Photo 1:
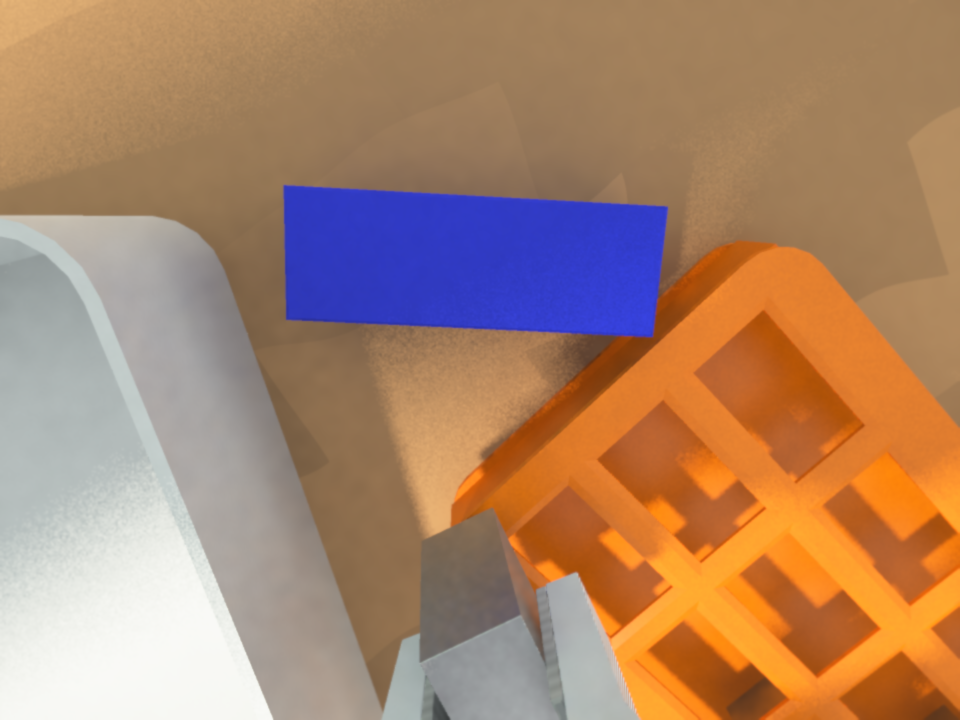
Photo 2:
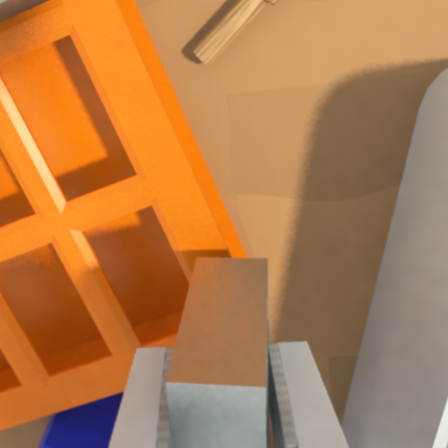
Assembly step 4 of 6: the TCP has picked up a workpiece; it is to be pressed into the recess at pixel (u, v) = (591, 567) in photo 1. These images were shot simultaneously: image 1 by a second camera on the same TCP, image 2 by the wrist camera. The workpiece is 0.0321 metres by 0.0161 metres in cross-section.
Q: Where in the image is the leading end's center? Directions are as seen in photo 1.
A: (489, 587)
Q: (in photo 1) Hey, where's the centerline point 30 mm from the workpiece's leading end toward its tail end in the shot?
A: (508, 688)
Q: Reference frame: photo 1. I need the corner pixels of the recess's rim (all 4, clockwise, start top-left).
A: (505, 544), (568, 487), (674, 589), (612, 641)
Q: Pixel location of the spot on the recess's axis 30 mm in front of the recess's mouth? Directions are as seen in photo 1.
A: (628, 666)
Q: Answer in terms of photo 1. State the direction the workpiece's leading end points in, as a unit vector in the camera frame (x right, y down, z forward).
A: [-0.09, -0.17, 0.98]
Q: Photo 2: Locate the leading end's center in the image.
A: (234, 317)
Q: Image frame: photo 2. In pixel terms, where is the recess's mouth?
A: (145, 281)
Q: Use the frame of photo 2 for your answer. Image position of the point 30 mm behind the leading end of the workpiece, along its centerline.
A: (223, 422)
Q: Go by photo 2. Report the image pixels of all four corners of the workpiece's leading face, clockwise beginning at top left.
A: (196, 256), (267, 258), (269, 374), (204, 371)
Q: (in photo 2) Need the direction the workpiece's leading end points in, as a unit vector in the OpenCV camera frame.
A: [0.12, -0.31, 0.94]
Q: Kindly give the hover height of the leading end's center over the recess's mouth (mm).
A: 4 mm
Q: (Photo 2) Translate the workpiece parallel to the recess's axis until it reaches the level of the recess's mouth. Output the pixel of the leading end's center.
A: (234, 307)
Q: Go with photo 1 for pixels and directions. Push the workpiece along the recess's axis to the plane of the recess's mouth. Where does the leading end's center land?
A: (488, 576)
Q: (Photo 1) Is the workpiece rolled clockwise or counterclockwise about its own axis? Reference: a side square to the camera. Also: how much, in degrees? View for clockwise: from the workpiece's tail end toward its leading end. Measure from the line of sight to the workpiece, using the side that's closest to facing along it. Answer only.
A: counterclockwise, 15°
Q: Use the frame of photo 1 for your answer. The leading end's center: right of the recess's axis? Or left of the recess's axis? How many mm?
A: left, 22 mm
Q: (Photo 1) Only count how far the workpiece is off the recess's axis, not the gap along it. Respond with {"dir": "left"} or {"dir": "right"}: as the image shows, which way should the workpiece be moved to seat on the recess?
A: {"dir": "right"}
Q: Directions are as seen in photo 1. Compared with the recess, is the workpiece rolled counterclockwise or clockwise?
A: clockwise
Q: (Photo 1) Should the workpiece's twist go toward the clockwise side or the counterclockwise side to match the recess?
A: counterclockwise
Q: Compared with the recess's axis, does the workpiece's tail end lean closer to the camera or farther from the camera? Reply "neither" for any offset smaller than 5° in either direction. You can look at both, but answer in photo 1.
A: neither
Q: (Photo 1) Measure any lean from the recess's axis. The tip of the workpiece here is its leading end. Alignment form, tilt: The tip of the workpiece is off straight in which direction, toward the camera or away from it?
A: The tip is off straight by 3° away from the camera.
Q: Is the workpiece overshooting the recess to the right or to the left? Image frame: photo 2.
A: right
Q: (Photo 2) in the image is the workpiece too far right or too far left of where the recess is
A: too far right
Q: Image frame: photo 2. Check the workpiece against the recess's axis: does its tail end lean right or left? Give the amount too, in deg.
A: left, 4°
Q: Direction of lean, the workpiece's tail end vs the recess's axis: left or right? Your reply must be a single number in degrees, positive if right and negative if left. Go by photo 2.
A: -4
